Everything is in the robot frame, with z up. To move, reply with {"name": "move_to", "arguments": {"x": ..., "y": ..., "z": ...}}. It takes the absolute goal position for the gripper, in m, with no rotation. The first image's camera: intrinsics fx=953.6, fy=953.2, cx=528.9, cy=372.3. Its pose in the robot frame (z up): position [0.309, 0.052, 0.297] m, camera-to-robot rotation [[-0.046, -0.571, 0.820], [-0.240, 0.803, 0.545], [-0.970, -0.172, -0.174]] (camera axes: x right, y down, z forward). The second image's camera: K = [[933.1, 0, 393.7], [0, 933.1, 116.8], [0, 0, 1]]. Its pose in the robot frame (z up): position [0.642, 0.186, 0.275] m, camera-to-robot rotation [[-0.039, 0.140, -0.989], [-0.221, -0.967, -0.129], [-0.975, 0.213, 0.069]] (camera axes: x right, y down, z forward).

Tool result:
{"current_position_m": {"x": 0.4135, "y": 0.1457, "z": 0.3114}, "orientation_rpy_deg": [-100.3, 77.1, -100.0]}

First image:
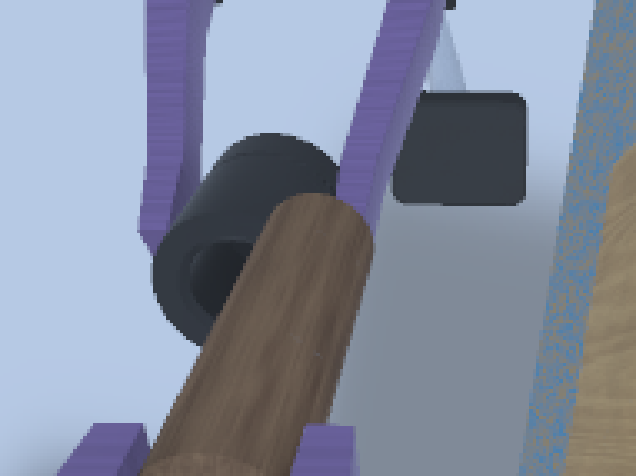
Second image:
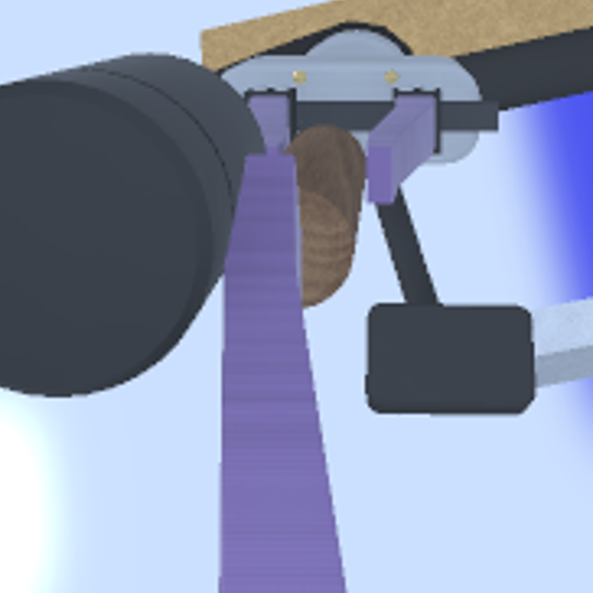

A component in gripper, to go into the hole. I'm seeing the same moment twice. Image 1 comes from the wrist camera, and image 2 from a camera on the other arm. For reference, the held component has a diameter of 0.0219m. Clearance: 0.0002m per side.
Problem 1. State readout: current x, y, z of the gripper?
{"x": 0.4135, "y": 0.1457, "z": 0.3114}
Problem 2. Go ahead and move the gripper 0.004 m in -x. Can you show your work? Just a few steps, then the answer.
Now at {"x": 0.4135, "y": 0.1457, "z": 0.3114}
Move by {"x": -0.0040, "y": 0.0000, "z": 0.0000}
x: 0.4135 - 0.0040 = 0.4095
y: 0.1457 + 0.0000 = 0.1457
z: 0.3114 + 0.0000 = 0.3114
Answer: {"name": "move_to", "arguments": {"x": 0.4095, "y": 0.1457, "z": 0.3114}}
